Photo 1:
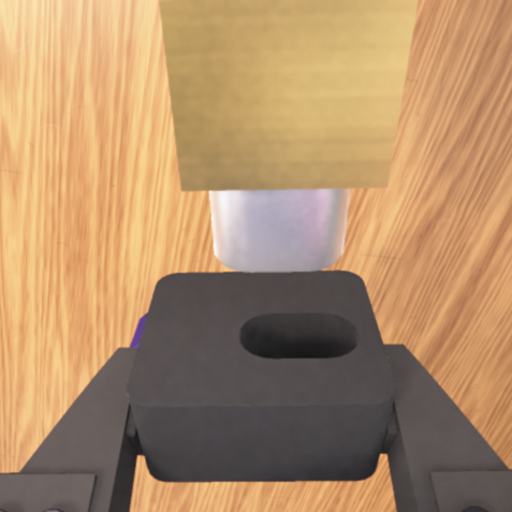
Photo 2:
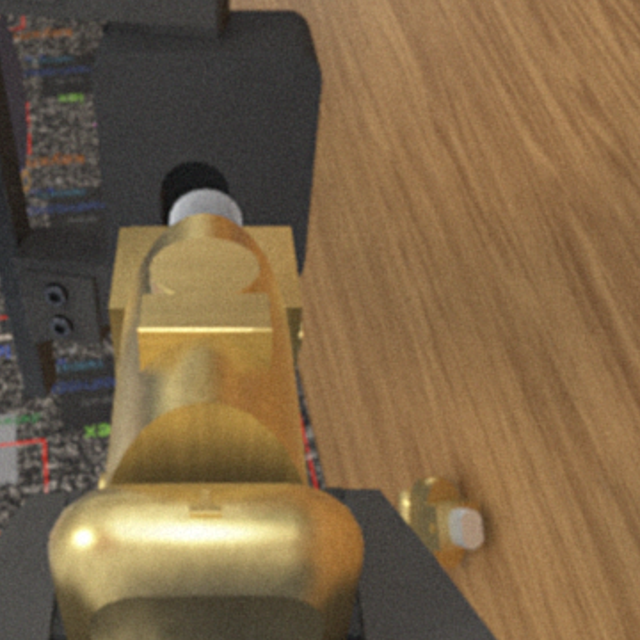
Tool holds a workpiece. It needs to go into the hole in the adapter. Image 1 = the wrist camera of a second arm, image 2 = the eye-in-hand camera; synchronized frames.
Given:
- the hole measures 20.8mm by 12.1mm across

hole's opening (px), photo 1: (298, 334)
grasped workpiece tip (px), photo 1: (278, 253)
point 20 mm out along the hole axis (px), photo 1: (304, 231)
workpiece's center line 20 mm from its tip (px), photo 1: (280, 120)
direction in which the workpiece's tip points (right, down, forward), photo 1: [0.02, 0.78, 0.63]
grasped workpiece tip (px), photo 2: (205, 245)
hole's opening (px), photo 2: (195, 217)
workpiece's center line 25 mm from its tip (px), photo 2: (206, 340)
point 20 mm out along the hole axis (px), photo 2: (194, 281)
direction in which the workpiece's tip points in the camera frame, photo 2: [-0.01, -0.72, 0.69]
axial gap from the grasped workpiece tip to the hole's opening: 15.2 mm
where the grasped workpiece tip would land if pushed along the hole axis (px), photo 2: (205, 198)
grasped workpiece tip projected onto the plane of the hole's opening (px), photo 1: (277, 327)
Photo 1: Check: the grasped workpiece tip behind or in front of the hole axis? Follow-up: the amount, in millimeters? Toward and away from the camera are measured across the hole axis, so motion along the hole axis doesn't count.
1.6 mm behind
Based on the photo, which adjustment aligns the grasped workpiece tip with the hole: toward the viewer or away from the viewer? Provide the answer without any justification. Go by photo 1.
toward
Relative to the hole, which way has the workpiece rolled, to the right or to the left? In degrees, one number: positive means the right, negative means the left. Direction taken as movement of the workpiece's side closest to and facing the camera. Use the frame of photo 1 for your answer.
0
